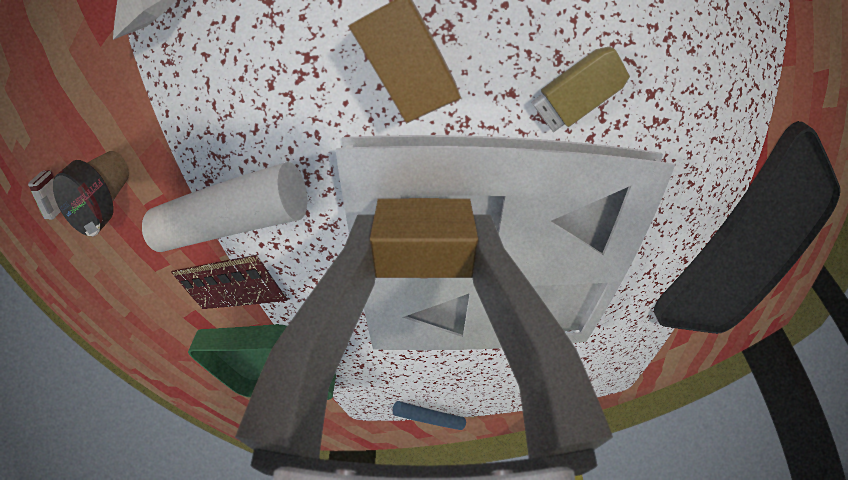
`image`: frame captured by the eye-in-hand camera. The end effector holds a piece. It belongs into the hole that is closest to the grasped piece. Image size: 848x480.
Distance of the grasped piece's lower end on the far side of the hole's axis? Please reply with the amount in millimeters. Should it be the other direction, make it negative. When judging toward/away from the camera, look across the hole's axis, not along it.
-6
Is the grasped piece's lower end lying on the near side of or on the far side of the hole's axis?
Near side
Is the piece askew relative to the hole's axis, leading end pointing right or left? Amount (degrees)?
0.0°
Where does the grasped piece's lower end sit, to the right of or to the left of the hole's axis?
Left
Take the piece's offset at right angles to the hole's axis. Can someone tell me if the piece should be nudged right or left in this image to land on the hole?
It should be nudged right.
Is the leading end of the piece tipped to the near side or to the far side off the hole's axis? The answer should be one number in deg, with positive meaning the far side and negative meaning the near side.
0.0
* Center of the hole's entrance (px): (452, 220)
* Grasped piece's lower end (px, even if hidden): (423, 216)
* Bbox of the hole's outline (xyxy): [400, 195, 505, 243]
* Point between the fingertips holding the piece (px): (423, 234)
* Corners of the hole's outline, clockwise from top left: (400, 195), (505, 196), (497, 243), (402, 243)
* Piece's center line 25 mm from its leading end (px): (423, 254)
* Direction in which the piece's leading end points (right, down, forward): [0.00, -0.65, 0.76]
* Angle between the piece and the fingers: 0.0°
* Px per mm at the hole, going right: 2.1
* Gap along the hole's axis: 4 mm
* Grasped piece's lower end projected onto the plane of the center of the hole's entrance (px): (423, 211)
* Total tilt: 0.0°
